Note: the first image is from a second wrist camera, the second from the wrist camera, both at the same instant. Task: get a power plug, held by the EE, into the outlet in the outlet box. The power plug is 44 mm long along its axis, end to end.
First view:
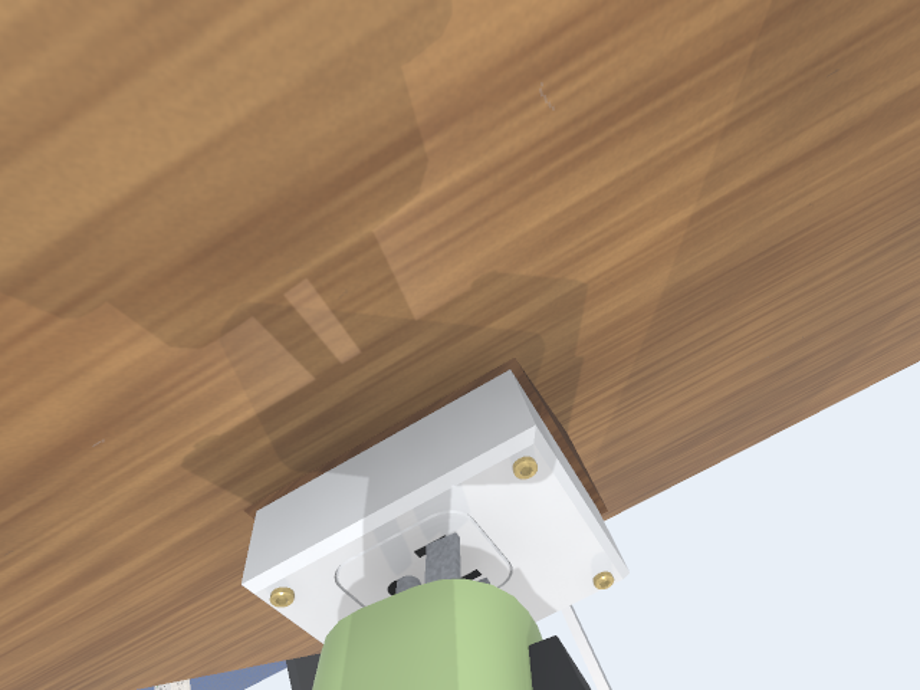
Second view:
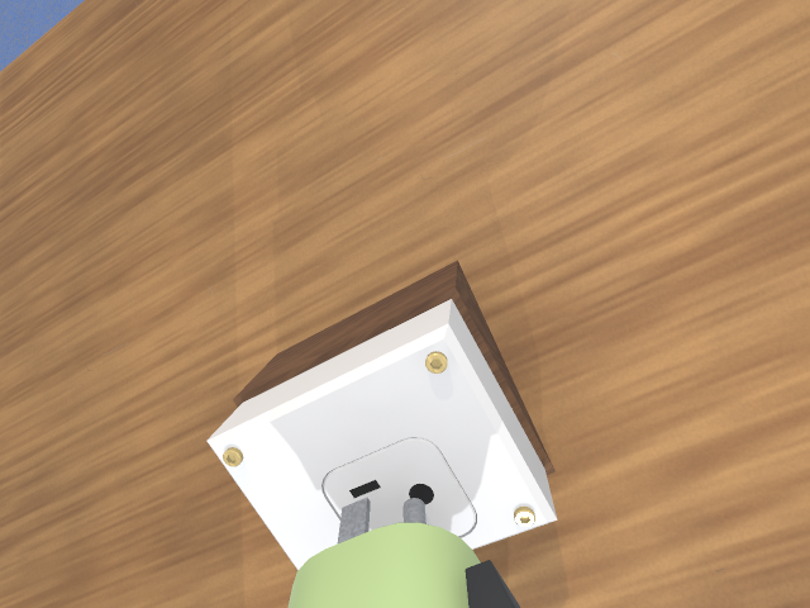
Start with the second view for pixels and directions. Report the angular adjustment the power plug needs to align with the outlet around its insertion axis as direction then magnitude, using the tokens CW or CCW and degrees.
CCW 2

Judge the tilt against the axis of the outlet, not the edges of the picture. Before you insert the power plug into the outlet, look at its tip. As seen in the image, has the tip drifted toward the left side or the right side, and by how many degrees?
The left side, 9 degrees

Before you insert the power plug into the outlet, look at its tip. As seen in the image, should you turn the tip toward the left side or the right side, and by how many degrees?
The right side, 9 degrees

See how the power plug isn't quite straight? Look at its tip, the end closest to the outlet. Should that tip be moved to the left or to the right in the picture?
Right

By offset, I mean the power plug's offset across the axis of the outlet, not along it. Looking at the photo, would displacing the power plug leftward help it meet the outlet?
No

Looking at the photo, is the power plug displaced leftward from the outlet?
Yes

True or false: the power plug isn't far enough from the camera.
False

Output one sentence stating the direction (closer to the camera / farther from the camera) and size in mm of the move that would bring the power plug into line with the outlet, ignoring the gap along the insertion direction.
Move it 2.3 mm closer to the camera.

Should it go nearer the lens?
Yes

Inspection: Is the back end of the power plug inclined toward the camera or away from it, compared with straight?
The back end is inclined 5° away from the camera.
